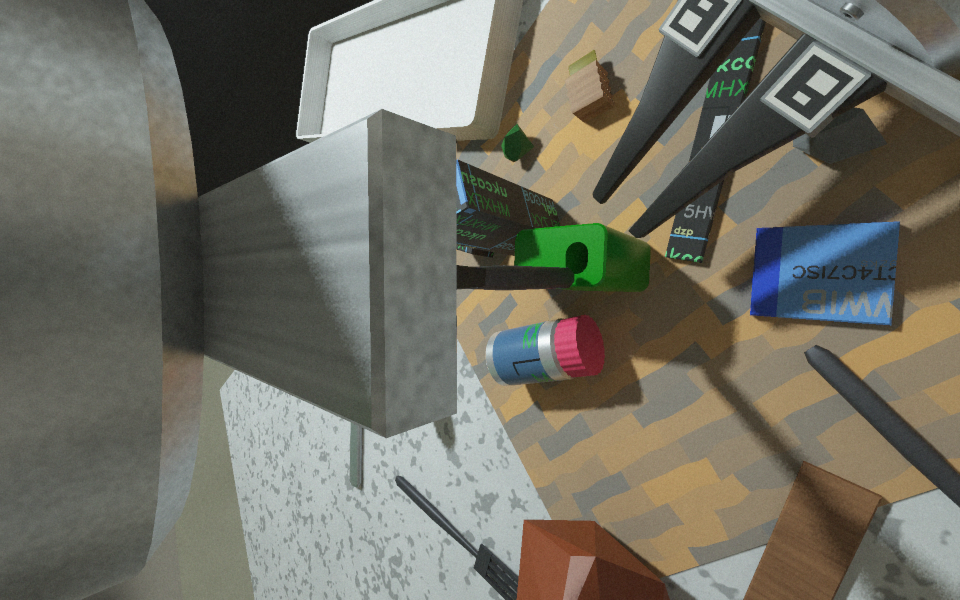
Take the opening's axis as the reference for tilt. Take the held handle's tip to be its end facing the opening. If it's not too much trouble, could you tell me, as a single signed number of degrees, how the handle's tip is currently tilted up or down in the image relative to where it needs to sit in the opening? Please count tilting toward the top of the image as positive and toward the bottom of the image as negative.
+4°
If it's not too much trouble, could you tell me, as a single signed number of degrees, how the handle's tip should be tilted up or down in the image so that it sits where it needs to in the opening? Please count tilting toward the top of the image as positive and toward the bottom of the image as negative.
-4°
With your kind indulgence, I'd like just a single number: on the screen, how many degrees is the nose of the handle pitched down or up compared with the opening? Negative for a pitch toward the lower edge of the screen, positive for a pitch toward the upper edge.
+4°
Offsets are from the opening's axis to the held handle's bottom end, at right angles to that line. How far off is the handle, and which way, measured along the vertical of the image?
9 mm toward the bottom
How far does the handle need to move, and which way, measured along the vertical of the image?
9 mm toward the top
